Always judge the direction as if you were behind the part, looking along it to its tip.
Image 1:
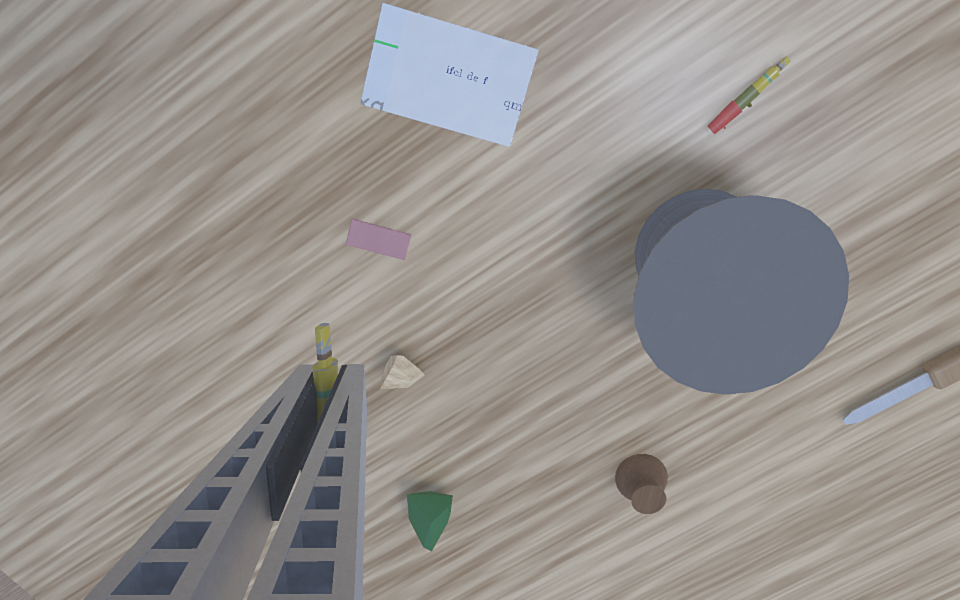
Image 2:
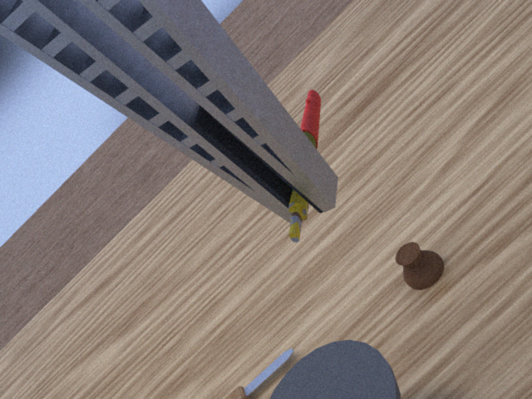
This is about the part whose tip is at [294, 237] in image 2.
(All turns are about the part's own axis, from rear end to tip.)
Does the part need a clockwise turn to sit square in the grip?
yes
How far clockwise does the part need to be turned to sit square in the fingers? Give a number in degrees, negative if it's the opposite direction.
19
